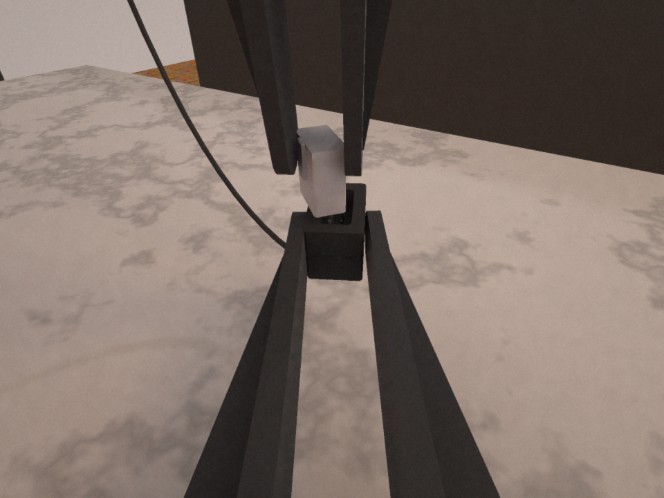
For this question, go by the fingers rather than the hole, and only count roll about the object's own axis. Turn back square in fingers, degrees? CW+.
+24°

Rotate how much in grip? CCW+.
-24°

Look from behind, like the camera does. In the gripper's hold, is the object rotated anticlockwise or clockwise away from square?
It's rotated anticlockwise by 24 degrees.

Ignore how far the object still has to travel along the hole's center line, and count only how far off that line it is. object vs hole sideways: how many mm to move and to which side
5 mm, right

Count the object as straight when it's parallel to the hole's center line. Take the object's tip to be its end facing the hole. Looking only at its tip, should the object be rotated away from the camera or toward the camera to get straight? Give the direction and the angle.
Away from the camera, 6°

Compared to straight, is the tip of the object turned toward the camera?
Yes

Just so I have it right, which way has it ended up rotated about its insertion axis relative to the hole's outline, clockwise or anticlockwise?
Anticlockwise

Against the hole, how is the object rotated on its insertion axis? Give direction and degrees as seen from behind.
Anticlockwise 24°

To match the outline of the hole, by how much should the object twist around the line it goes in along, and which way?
Clockwise, 24°.
